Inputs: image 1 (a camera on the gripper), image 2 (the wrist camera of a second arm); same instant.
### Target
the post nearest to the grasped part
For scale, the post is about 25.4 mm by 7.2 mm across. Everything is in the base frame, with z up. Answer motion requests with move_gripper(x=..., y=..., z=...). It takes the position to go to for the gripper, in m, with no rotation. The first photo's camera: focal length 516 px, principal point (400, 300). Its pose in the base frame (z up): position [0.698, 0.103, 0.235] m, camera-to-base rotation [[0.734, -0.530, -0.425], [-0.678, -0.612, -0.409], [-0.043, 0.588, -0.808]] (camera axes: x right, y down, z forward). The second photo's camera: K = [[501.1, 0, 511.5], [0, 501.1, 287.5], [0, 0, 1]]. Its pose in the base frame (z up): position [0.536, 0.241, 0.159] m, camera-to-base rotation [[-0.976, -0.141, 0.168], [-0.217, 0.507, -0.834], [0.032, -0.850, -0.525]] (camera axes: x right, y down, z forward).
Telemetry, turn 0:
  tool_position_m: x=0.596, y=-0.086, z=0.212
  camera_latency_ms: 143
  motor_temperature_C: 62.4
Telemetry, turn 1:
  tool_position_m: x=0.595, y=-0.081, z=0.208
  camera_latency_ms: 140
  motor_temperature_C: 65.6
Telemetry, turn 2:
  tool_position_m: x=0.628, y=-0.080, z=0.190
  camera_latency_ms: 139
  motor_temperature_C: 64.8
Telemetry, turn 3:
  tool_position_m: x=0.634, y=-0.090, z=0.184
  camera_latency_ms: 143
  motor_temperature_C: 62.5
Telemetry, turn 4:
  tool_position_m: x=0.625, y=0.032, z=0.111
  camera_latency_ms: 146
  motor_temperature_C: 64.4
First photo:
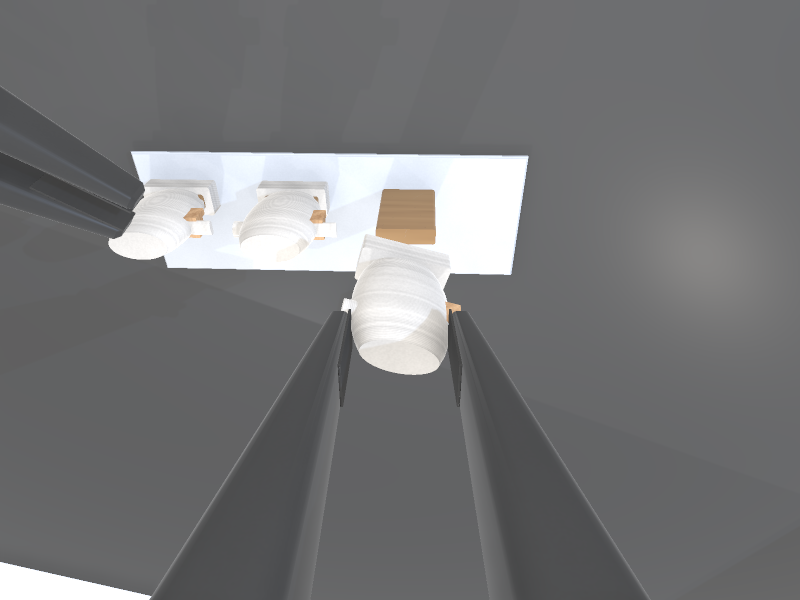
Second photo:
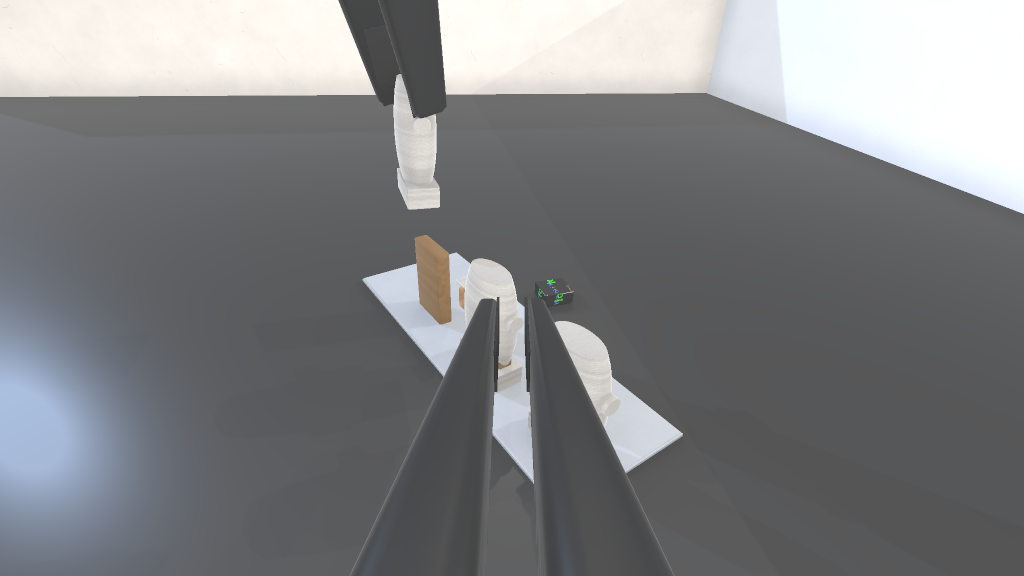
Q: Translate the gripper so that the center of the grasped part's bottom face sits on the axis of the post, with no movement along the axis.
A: move_gripper(x=0.621, y=0.028, z=0.111)
